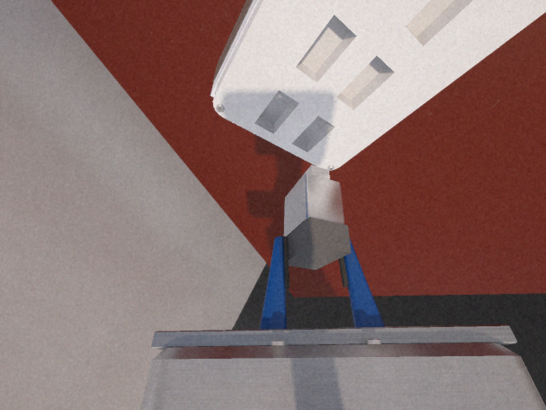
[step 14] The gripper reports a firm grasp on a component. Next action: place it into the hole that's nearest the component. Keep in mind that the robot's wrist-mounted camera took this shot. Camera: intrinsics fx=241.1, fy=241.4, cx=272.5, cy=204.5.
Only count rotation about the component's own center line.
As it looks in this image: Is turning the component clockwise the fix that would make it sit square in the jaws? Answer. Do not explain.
No
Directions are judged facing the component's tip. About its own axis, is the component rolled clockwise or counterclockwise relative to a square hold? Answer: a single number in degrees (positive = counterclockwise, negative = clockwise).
26
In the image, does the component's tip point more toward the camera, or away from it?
Away
